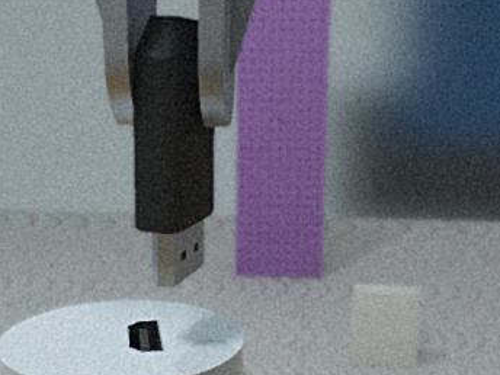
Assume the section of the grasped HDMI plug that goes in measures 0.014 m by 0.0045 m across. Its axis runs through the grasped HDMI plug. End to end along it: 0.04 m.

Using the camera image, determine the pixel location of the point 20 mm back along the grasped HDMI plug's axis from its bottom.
(176, 152)

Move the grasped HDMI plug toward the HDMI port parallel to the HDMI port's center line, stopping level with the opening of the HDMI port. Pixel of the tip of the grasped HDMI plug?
(177, 336)

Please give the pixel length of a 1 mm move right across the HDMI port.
6.1

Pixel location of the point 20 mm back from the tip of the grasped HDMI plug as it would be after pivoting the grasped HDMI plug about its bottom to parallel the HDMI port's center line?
(176, 152)

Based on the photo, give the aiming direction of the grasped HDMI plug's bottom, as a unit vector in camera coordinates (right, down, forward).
[-0.01, 0.98, 0.20]

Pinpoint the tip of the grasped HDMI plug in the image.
(176, 275)

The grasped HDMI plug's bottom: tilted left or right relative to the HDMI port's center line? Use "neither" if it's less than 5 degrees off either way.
neither

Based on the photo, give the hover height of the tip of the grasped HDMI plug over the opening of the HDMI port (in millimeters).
10 mm

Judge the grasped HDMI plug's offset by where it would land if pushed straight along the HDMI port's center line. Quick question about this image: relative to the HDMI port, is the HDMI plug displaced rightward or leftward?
It's displaced rightward.

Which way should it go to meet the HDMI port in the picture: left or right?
Left

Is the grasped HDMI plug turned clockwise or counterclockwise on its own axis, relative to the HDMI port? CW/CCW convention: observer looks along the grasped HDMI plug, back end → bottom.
clockwise

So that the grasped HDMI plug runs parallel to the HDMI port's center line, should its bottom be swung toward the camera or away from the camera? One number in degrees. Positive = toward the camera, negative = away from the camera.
0.2

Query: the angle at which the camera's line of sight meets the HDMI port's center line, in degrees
70.0 degrees

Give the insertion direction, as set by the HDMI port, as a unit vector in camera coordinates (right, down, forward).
[-0.01, 0.98, 0.20]
